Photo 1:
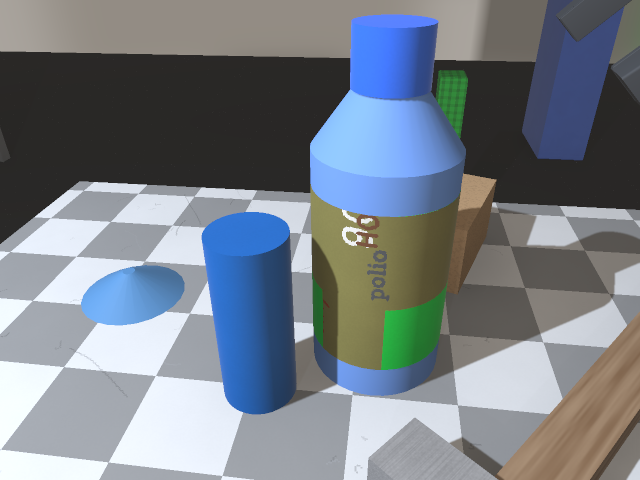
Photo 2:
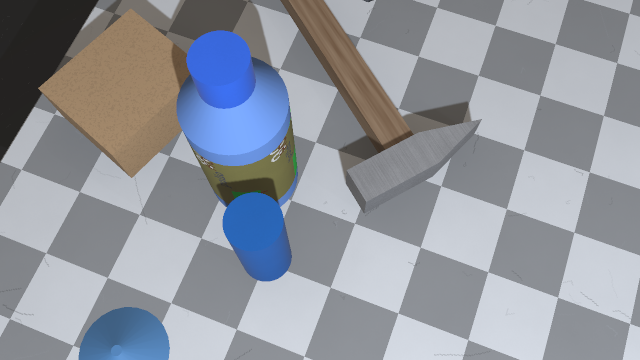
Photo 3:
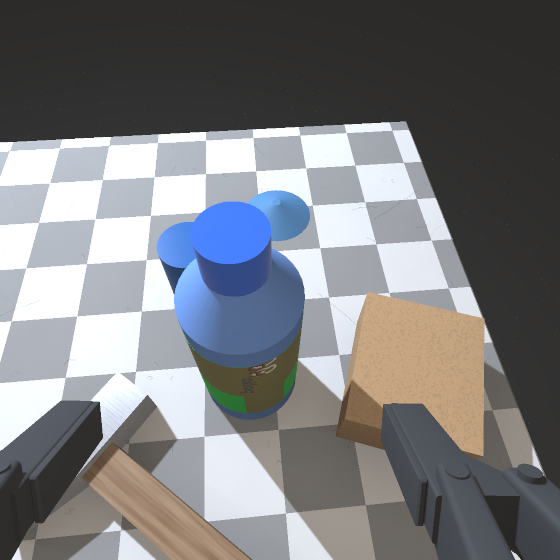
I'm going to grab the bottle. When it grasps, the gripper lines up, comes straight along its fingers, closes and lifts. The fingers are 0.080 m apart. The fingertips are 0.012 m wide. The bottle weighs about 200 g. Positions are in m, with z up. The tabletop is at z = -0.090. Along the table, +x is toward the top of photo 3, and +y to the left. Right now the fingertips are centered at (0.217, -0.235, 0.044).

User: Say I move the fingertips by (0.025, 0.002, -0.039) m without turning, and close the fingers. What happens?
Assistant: The fingers miss it, and close on air.

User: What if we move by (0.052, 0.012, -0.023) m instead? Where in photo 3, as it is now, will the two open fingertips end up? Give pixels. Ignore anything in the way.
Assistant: (121, 300) and (322, 302)

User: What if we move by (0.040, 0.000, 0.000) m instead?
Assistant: (129, 297) and (366, 299)
